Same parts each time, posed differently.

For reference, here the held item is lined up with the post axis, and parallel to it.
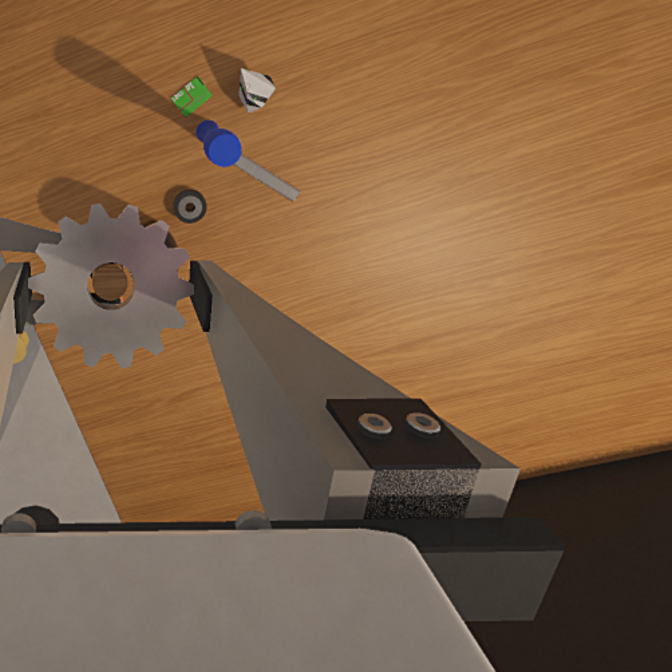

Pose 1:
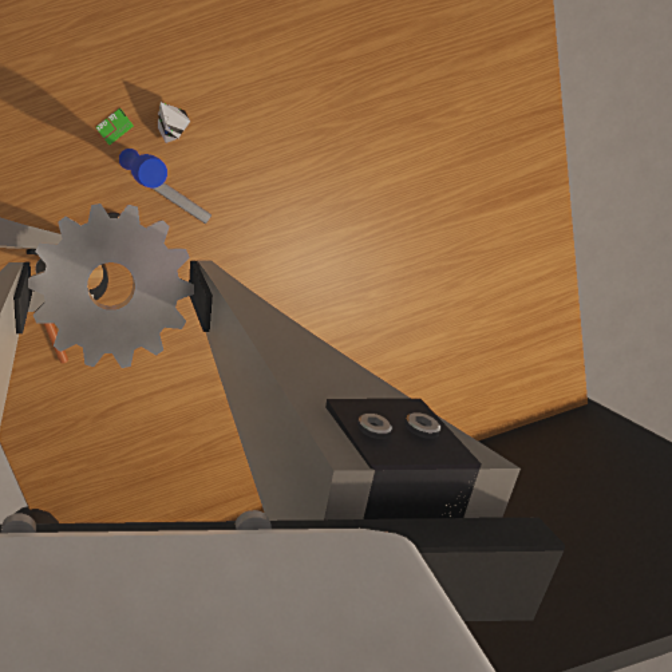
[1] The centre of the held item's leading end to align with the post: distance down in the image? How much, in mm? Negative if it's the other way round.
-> -2.9
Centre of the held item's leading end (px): (110, 283)

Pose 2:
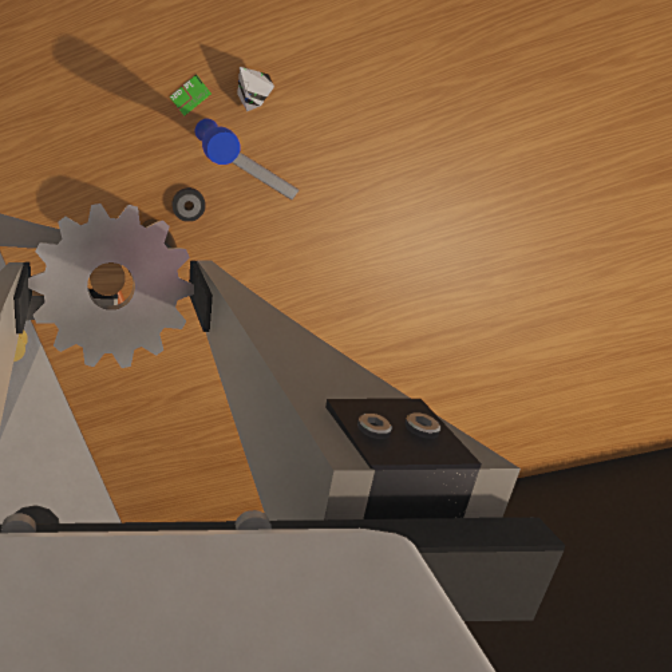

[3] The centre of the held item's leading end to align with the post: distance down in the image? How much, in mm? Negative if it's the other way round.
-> -1.6
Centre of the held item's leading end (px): (110, 283)

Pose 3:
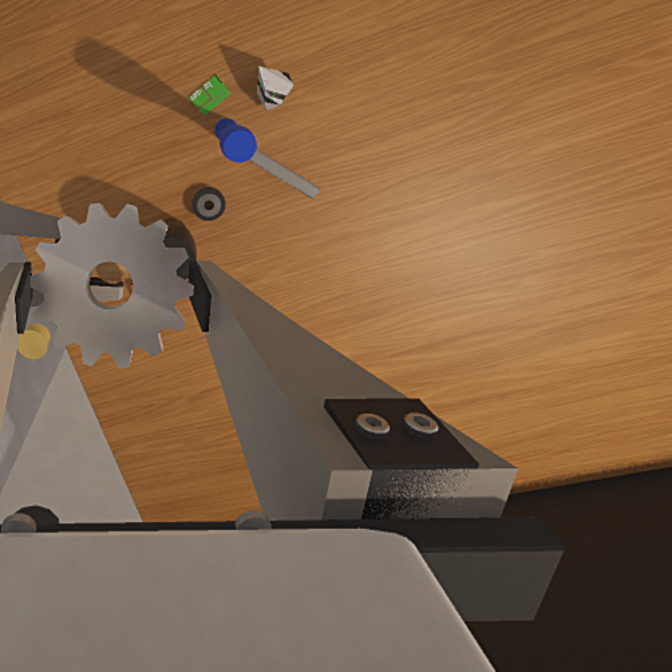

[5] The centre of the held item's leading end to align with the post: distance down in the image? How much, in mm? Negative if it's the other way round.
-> -5.4
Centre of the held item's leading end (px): (112, 283)

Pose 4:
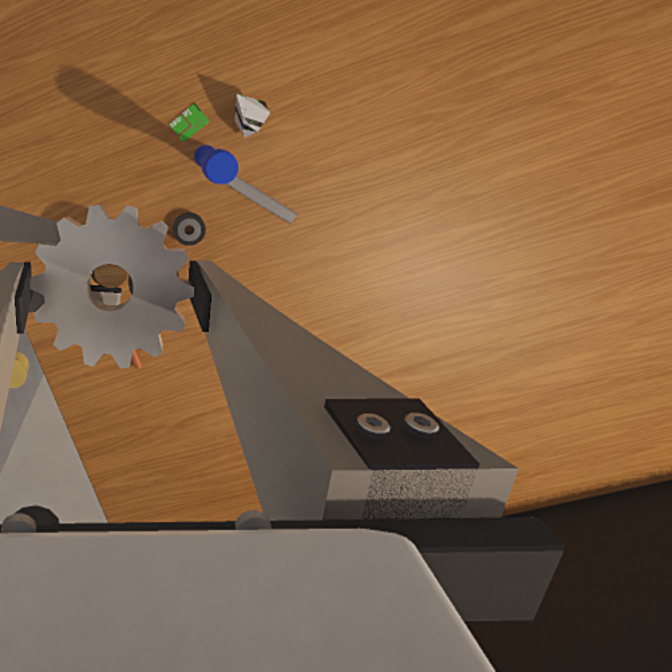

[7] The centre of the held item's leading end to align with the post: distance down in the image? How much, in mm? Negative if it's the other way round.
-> -4.5
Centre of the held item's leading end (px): (112, 283)
